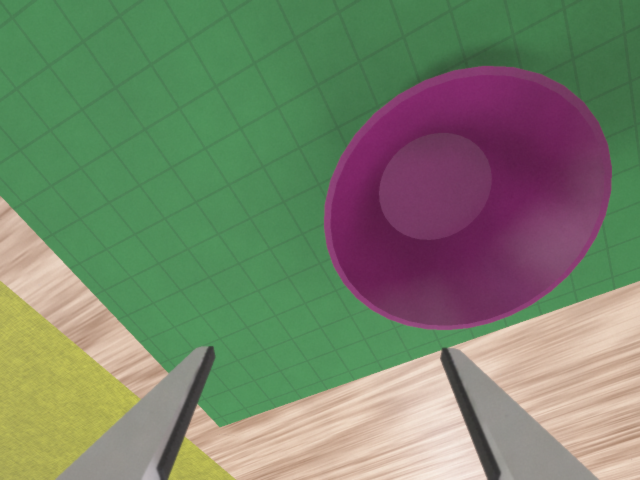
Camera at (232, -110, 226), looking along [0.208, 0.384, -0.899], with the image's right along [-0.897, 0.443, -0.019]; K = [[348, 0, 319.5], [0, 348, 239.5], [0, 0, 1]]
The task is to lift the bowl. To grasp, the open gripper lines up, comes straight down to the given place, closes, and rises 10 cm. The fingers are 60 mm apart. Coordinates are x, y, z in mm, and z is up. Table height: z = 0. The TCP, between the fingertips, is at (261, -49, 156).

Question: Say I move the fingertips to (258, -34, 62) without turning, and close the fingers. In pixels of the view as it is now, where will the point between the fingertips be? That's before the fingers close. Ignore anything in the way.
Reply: (344, 240)

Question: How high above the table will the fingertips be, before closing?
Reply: 62 mm

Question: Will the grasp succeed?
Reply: No.

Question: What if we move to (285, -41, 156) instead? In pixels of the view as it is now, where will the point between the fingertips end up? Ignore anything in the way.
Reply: (264, 398)

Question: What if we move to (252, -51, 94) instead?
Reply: (343, 235)
